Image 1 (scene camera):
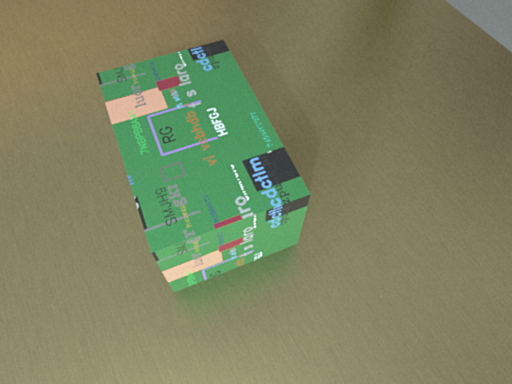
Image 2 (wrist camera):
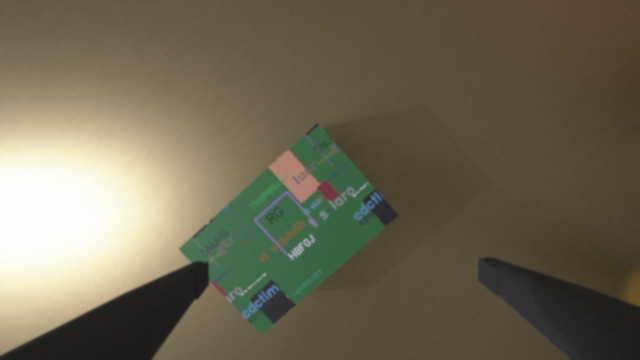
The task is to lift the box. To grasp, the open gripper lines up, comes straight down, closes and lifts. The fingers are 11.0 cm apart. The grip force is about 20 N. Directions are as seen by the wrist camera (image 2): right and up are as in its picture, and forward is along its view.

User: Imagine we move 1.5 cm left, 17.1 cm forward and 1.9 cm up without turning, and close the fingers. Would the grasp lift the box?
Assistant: No.
